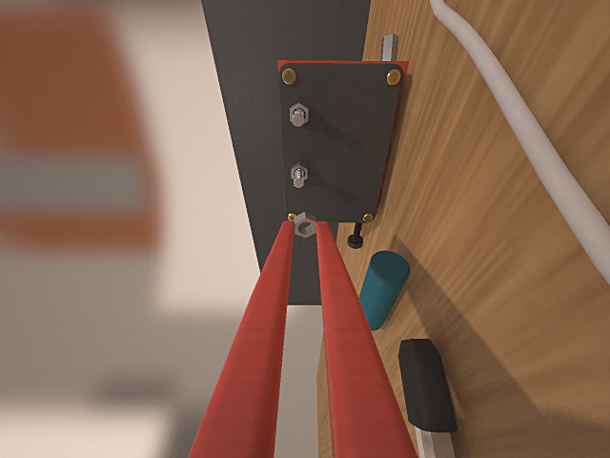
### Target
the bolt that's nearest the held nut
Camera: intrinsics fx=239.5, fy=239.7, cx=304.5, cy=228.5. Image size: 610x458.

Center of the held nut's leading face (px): [304, 221]
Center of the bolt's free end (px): [298, 183]
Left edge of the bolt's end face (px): [293, 182]
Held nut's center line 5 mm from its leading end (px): [305, 228]
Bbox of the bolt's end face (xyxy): [293, 178, 304, 187]
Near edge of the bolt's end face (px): [298, 178]
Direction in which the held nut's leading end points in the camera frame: [-0.12, -0.62, 0.78]
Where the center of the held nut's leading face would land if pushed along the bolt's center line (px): [304, 192]
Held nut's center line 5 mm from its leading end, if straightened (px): [304, 227]
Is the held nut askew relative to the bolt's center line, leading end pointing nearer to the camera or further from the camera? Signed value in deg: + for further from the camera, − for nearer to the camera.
-4
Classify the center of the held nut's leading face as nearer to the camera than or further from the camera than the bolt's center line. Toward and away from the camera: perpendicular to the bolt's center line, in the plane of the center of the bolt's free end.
Further
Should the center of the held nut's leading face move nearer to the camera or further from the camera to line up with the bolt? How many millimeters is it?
5.4 mm nearer
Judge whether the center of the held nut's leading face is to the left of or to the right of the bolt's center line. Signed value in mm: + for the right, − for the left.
3.5
